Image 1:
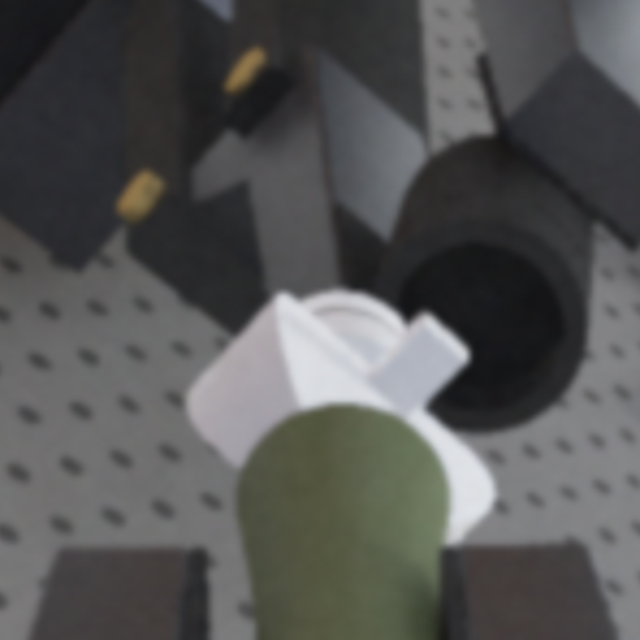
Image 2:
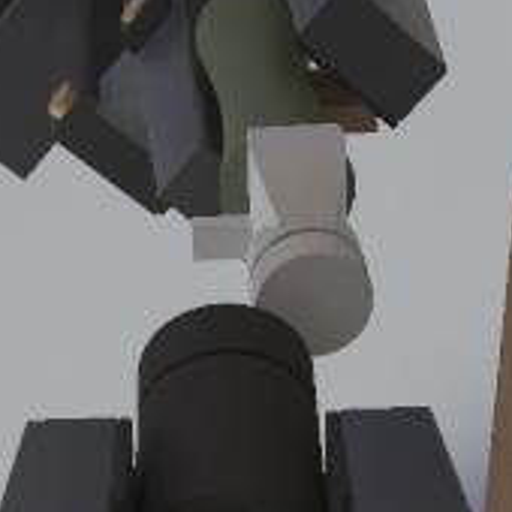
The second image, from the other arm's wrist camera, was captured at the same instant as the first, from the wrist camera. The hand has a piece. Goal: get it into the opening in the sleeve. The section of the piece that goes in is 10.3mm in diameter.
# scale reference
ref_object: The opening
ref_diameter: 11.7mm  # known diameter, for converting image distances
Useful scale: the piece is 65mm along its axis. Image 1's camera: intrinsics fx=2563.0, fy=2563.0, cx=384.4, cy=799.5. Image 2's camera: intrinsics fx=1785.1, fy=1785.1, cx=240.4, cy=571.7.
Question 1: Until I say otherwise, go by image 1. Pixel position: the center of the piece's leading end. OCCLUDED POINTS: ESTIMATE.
(339, 363)
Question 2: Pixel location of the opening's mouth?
(477, 328)
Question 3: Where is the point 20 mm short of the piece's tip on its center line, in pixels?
(343, 483)
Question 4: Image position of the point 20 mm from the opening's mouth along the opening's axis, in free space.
(457, 429)
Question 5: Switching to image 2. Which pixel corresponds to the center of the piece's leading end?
(314, 305)
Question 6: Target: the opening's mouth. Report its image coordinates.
(225, 376)
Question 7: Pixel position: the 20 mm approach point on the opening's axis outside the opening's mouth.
(219, 246)
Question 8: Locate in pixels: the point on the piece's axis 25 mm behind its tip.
(285, 181)
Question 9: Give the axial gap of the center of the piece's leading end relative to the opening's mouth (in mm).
2.2 mm
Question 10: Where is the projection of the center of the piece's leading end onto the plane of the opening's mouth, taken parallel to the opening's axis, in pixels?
(315, 321)
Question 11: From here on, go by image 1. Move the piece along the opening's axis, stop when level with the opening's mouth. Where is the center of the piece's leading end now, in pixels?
(343, 352)
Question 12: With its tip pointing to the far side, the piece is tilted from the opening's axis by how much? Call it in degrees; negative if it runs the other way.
-1
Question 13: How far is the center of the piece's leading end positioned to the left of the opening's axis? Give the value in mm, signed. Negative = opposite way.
8.3
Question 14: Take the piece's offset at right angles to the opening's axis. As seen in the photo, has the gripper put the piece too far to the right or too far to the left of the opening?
It has put it too far to the left.
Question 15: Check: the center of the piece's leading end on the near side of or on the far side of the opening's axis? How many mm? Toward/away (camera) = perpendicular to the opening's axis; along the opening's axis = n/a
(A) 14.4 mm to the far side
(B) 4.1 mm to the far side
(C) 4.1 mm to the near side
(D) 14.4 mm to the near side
B
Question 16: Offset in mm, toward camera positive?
-4.1 mm
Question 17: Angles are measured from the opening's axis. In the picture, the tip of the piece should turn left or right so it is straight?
right
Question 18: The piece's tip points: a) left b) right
a
